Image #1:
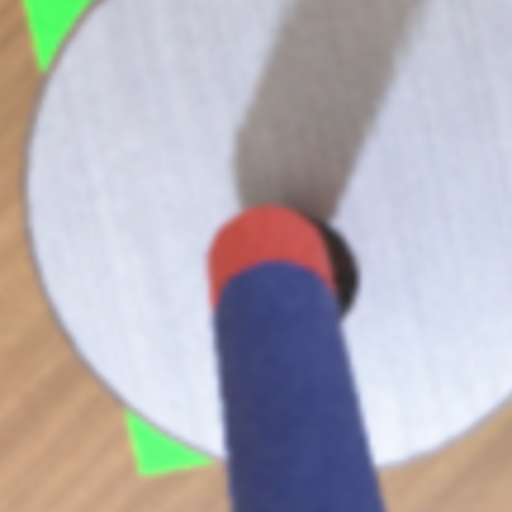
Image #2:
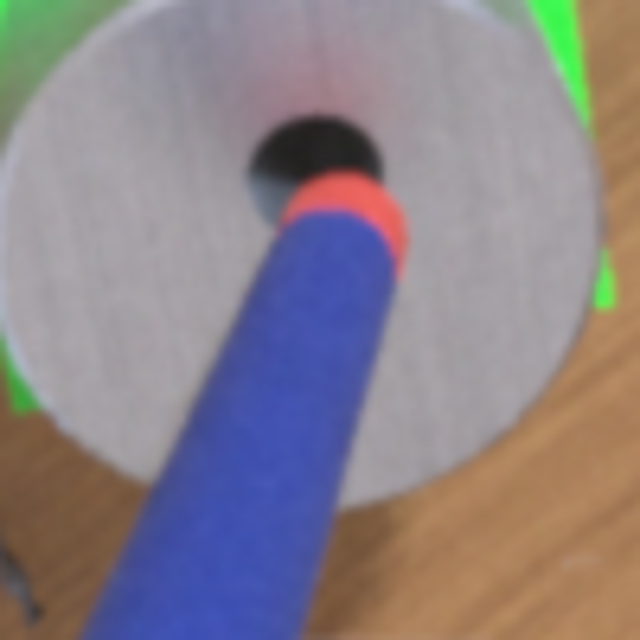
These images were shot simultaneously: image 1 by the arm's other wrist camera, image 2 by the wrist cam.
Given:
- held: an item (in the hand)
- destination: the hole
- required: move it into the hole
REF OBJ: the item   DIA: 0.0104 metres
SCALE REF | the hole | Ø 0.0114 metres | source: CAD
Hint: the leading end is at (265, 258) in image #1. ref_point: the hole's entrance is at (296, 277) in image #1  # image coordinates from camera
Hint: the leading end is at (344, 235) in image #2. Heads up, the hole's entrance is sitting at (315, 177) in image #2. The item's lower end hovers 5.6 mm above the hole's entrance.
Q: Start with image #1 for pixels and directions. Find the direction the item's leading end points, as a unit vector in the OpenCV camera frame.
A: [-0.20, -0.40, 0.89]
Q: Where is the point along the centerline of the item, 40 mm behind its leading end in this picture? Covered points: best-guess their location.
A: (300, 464)
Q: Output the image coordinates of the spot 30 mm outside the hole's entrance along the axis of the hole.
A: (247, 344)
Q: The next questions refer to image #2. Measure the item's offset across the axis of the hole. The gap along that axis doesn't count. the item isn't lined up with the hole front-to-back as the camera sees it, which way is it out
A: back, away from the camera
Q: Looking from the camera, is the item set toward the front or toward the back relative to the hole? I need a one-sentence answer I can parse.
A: It is set toward the back.
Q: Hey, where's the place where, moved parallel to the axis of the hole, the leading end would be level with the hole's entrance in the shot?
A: (337, 206)
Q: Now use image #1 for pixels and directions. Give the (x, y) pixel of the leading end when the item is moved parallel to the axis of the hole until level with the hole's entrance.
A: (274, 248)
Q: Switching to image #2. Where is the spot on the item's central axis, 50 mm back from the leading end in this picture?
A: (282, 400)
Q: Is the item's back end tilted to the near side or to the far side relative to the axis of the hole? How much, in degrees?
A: near side, 15 degrees
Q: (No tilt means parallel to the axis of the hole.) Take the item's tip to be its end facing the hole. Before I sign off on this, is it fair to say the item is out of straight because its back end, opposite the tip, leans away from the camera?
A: No
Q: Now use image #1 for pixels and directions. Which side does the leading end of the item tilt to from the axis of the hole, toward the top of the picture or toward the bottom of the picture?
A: up
